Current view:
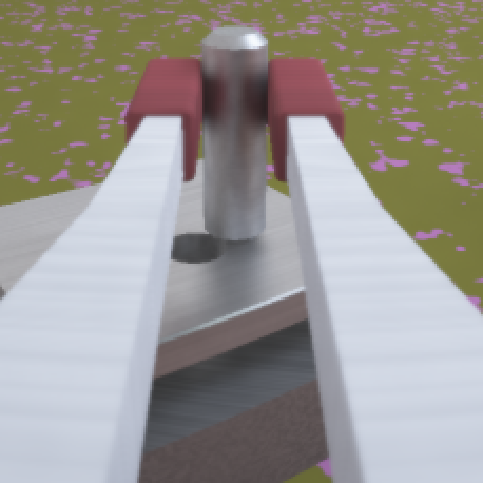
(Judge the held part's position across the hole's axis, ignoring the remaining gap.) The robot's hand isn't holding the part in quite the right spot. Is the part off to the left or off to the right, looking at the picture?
It's off to the right.
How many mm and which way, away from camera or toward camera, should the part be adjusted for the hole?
5 mm toward the camera.
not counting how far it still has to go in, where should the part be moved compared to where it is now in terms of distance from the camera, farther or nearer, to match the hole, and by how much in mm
nearer, 5 mm
